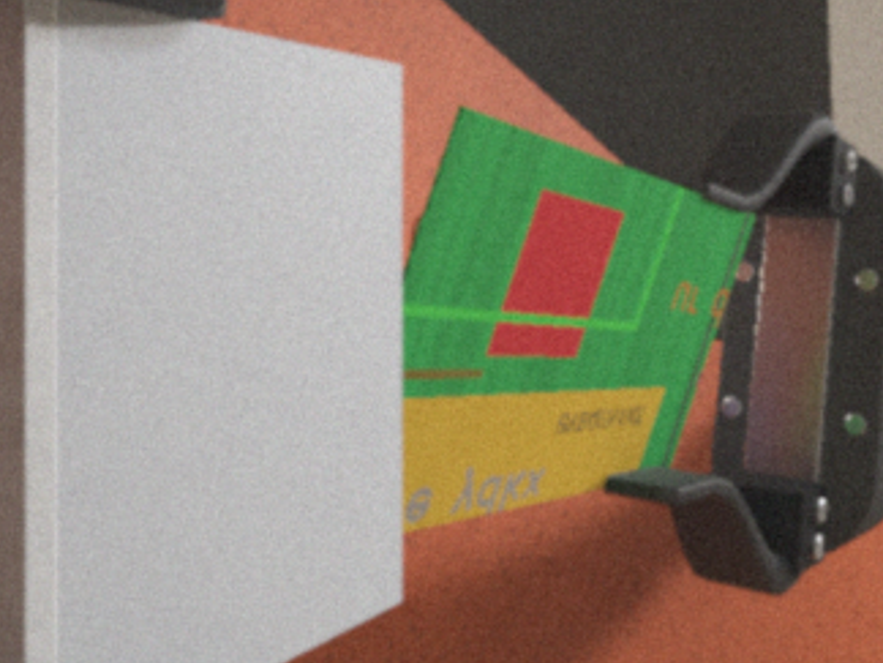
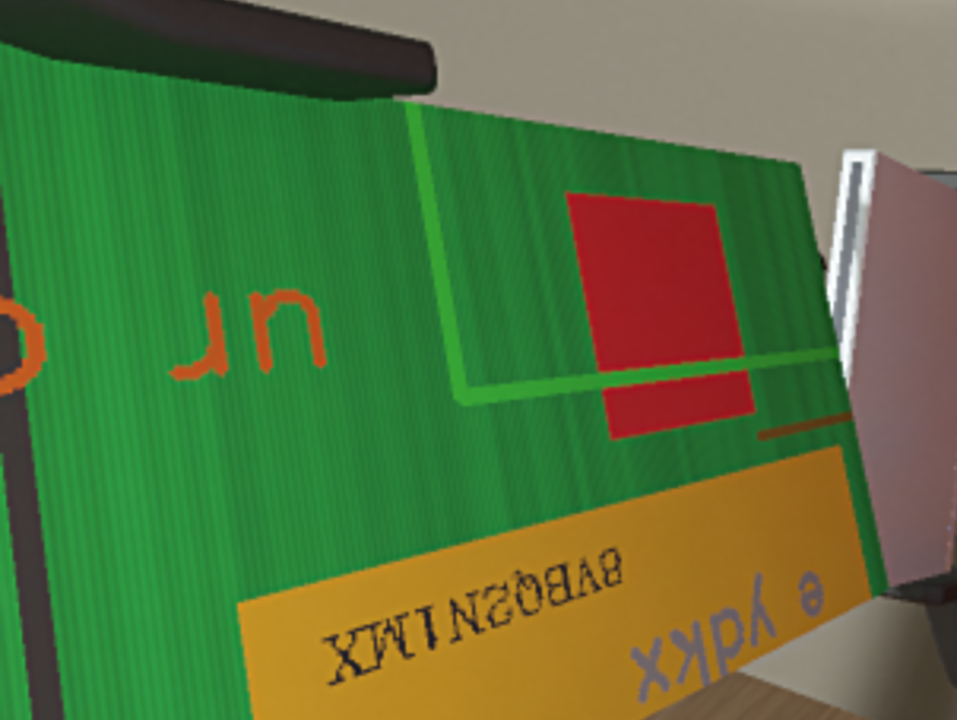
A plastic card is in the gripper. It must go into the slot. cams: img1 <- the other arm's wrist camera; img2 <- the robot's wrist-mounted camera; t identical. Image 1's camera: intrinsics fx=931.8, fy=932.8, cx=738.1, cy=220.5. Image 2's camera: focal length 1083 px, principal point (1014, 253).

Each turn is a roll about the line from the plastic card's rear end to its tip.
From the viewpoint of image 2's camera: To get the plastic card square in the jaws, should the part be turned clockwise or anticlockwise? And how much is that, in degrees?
clockwise, 15°
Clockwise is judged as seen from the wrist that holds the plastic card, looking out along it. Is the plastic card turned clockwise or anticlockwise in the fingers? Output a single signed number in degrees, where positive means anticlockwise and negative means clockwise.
+15
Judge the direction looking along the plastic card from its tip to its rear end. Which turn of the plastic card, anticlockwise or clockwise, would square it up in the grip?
anticlockwise
